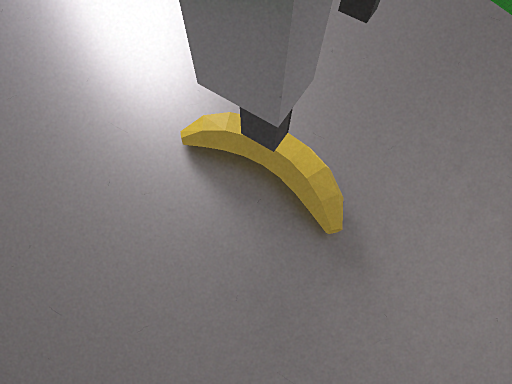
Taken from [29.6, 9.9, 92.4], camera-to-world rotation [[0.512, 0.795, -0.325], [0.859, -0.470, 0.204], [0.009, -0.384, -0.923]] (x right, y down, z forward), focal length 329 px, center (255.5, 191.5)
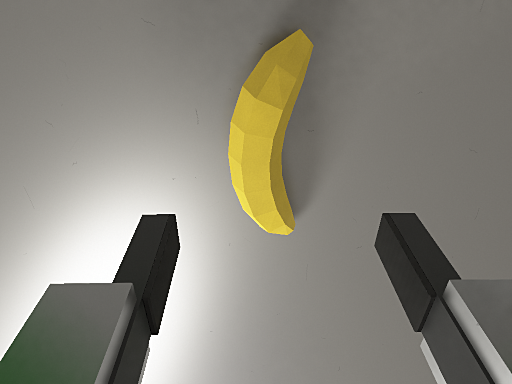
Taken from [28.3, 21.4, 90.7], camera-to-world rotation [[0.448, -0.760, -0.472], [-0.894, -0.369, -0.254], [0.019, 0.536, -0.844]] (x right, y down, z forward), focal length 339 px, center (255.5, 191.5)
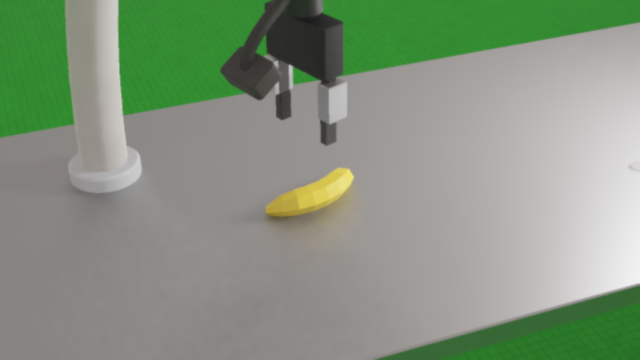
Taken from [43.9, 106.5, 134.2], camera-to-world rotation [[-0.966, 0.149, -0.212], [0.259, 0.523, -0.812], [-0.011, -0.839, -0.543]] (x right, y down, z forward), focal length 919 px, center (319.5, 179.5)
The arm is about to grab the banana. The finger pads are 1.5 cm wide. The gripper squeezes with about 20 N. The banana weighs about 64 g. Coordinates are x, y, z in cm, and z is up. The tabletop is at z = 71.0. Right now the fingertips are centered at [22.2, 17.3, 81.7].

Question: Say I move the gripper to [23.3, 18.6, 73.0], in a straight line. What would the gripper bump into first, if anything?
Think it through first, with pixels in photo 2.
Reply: Path of the gripper's tip: [278, 229] to [255, 104]
Height above the table: 10.7 cm to 2.0 cm
Nothing is in the way.
Answer: Nothing

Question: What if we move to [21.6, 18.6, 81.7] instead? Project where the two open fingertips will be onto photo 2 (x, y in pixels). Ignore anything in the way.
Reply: [137, 230] and [337, 228]

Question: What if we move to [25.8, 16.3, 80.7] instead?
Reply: [252, 145] and [461, 145]

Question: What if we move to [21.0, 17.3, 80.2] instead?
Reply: [174, 228] and [346, 227]

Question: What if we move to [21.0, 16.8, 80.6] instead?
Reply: [184, 237] and [358, 236]

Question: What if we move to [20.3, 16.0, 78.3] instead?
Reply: [203, 222] and [350, 221]

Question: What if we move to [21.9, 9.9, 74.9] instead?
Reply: [320, 203] and [439, 202]

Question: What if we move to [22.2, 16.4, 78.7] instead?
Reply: [211, 192] and [371, 191]

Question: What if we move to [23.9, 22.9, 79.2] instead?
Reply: [49, 90] and [251, 90]
